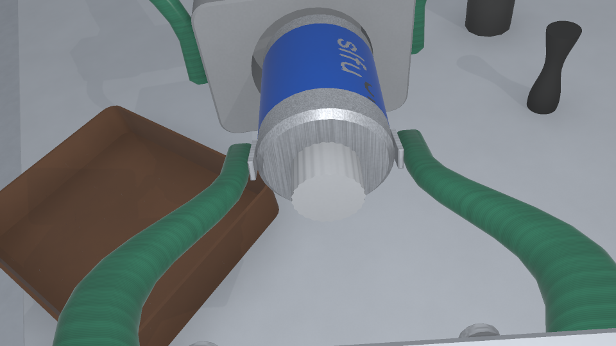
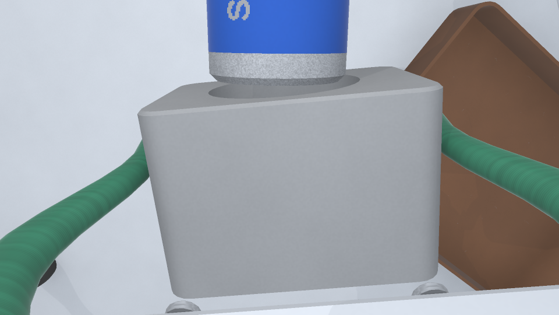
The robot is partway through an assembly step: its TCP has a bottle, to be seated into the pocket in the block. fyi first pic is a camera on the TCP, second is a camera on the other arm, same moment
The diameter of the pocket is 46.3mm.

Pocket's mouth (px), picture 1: (313, 66)
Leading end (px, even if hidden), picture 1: (317, 62)
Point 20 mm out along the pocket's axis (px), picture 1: (320, 97)
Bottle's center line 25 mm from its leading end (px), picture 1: (321, 104)
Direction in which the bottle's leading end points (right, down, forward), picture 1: [-0.03, -0.73, 0.68]
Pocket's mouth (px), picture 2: (283, 84)
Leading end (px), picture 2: (277, 79)
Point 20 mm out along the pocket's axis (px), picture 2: (277, 16)
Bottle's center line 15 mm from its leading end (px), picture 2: (277, 27)
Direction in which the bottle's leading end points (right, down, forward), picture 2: [-0.01, 0.96, 0.27]
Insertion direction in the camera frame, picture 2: [0.09, 0.95, 0.30]
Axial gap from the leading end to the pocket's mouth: 2.0 mm
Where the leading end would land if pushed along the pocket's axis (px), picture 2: (278, 86)
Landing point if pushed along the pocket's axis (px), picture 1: (316, 59)

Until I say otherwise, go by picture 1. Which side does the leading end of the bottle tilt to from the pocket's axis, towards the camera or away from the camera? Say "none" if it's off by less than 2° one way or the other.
none

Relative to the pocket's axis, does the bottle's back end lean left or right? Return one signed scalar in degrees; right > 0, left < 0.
-6

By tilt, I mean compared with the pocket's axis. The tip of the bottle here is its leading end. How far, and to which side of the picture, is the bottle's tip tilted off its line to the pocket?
6° to the right

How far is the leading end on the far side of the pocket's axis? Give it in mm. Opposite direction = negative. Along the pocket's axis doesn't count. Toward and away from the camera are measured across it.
-2.4

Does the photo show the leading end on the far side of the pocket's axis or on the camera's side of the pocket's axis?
Camera's side

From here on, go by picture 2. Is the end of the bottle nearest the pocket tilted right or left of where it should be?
left

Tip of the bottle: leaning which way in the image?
Left

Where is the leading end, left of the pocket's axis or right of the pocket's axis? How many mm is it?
1.7 mm left

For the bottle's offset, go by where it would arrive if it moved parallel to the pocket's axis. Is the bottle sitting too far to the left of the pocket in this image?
Yes
